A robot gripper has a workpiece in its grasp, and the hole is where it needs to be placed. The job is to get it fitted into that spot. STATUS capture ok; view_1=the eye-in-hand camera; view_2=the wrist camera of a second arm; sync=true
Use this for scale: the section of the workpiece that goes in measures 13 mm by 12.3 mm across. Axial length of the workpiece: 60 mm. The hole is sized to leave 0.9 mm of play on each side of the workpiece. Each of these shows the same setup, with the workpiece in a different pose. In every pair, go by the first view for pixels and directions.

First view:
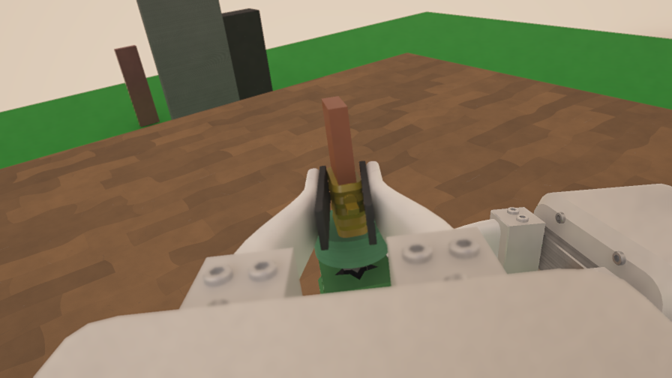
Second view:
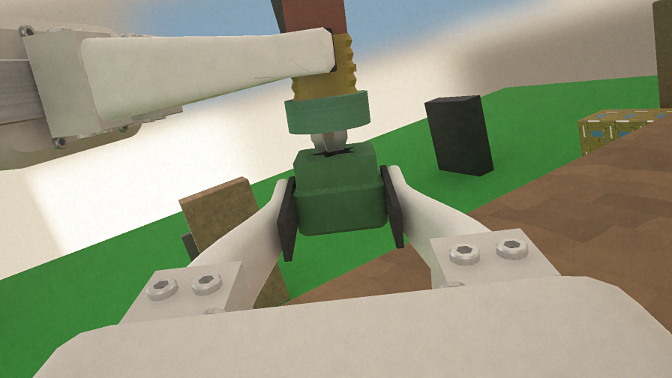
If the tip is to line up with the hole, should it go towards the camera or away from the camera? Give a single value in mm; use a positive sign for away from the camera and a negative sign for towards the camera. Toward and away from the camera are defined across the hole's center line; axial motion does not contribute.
0.5
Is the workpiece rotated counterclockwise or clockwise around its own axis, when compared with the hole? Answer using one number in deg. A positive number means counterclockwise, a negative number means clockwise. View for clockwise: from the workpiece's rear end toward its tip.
0
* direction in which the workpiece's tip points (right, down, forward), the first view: [0.13, 0.92, 0.38]

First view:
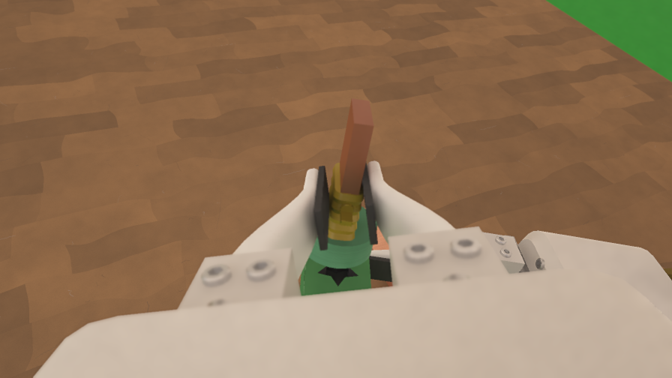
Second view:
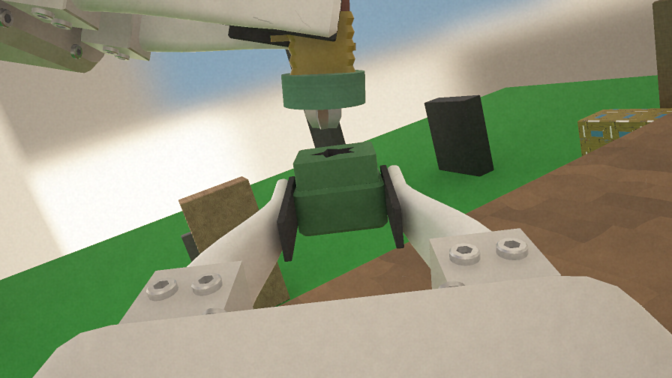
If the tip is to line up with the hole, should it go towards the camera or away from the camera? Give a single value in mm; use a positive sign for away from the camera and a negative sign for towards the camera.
2.3
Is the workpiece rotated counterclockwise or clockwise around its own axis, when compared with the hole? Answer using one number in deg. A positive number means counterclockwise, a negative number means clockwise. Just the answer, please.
0
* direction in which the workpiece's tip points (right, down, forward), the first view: [-0.15, 0.82, 0.54]
